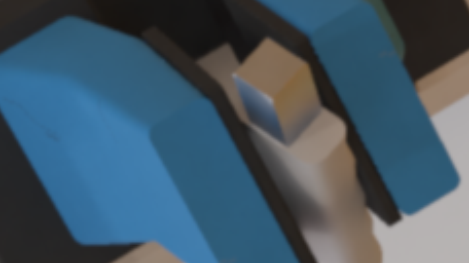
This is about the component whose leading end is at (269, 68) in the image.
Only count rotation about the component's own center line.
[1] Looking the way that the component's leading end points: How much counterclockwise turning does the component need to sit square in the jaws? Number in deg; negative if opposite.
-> 18.8
